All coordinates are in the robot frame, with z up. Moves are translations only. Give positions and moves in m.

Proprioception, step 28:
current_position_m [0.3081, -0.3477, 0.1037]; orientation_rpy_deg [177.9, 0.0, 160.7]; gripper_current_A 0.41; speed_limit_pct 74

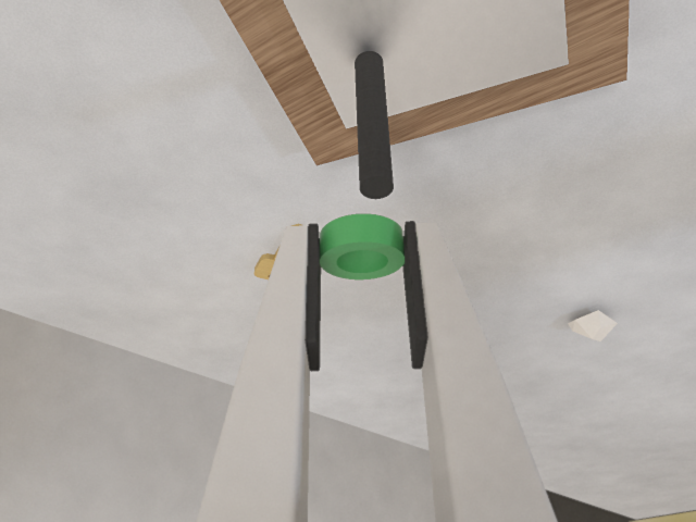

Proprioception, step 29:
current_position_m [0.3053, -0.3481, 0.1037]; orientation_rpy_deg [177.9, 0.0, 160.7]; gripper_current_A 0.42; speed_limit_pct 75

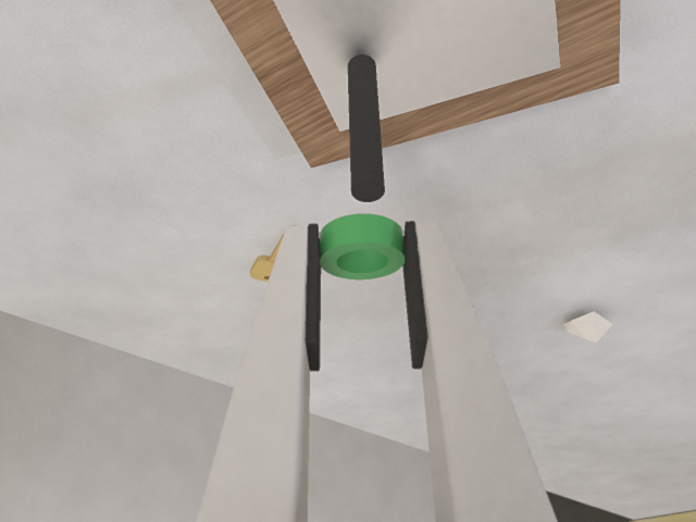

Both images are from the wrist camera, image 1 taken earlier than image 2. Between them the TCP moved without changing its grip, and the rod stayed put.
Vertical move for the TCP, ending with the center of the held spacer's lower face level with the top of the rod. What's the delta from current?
[0.0000, 0.0000, -0.0243]
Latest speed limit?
75%
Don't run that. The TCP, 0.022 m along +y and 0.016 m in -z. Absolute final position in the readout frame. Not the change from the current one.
[0.3053, -0.3261, 0.0877]
